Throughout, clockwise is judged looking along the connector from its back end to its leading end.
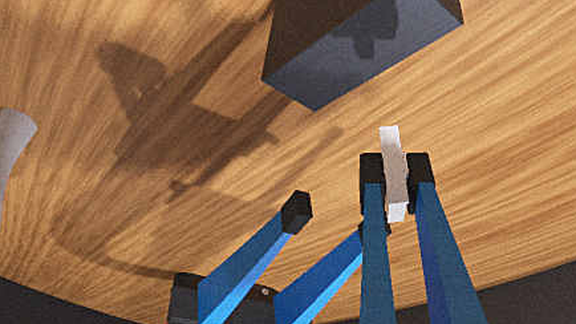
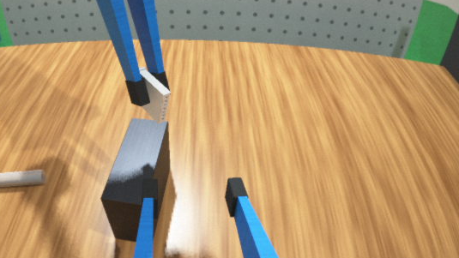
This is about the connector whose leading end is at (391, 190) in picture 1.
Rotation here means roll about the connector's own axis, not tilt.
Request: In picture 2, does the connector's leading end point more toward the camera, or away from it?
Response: toward
